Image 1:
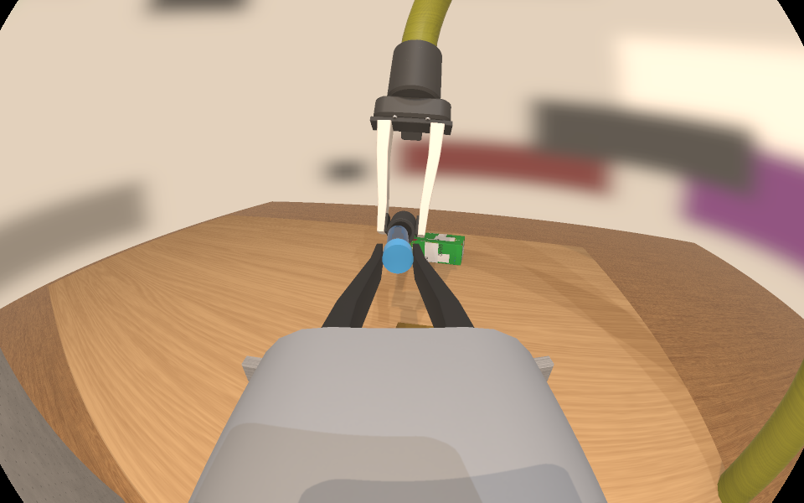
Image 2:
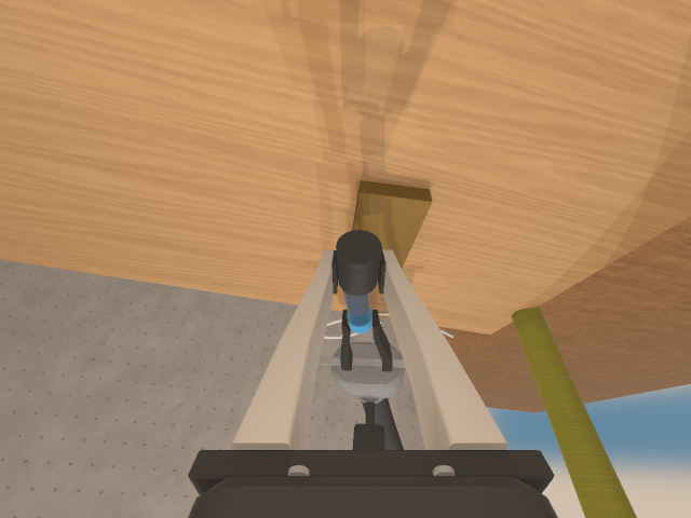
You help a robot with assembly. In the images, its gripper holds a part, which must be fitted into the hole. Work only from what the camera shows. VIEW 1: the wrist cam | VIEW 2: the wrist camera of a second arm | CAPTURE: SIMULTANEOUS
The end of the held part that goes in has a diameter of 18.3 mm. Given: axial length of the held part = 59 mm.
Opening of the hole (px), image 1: (400, 232)
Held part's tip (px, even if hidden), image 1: (397, 234)
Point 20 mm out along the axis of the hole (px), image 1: (398, 239)
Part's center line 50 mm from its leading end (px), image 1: (397, 254)
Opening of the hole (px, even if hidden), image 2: (357, 279)
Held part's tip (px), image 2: (354, 285)
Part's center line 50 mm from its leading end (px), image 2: (359, 316)
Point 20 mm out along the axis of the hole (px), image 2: (357, 294)
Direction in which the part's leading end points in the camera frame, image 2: [-0.10, -0.62, -0.78]
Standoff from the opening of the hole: 0.0083 m
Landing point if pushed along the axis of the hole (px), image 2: (354, 279)
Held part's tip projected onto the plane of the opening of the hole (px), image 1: (398, 232)

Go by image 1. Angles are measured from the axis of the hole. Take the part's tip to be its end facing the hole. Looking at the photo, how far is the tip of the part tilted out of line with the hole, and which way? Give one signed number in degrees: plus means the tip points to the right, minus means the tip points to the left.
-5°

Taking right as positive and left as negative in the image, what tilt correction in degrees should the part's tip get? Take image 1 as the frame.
5°

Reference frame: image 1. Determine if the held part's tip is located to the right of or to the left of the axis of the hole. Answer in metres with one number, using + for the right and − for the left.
-0.0018

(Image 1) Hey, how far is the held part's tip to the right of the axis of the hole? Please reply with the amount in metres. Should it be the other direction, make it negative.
-0.0018

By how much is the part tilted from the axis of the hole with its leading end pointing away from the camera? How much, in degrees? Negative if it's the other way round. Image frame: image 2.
0
